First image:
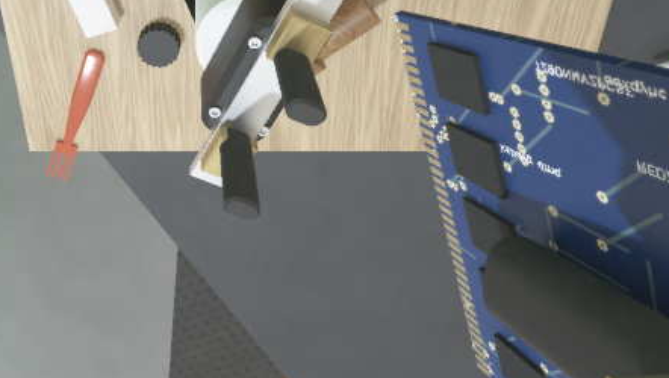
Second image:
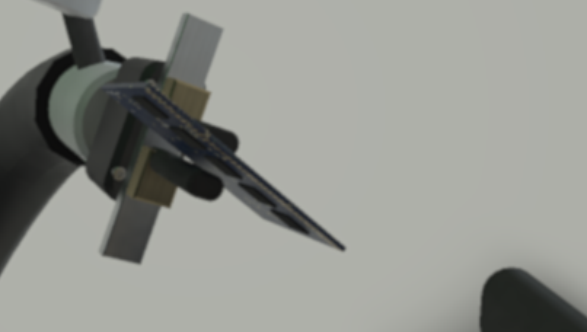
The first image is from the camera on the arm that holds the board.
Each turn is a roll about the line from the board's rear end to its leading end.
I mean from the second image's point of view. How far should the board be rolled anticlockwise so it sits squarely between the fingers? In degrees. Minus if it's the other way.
20
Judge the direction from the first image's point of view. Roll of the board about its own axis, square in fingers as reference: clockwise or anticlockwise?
anticlockwise
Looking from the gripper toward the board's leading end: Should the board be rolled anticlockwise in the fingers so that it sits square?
no
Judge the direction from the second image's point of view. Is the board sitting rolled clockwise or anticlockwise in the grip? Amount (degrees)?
clockwise, 20°
